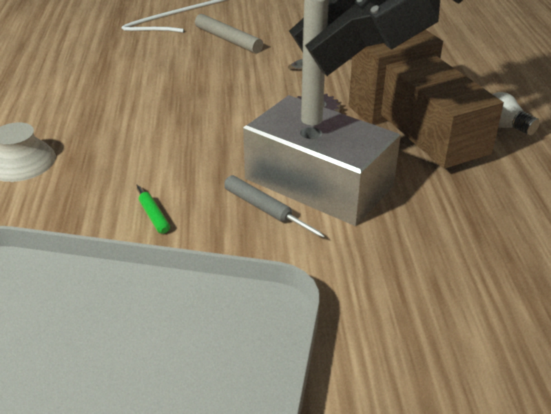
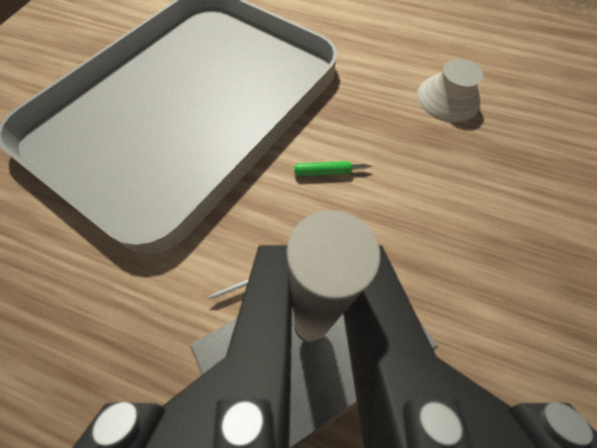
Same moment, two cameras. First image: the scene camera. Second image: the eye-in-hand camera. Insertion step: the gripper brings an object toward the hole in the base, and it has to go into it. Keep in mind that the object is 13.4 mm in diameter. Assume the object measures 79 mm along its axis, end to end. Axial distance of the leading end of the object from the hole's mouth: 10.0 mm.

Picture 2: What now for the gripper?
It's lined up and straight, so slide it straight in.
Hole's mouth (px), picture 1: [311, 133]
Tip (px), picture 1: [311, 119]
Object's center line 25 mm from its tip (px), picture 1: [313, 83]
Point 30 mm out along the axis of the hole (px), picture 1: [312, 91]
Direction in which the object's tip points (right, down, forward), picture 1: [0.00, 0.78, 0.63]
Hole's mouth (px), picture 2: [310, 324]
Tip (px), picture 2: [311, 322]
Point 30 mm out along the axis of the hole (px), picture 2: [314, 313]
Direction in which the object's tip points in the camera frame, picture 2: [0.00, 0.42, 0.91]
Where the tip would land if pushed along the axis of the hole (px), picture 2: [310, 325]
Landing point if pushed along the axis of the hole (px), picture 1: [311, 133]
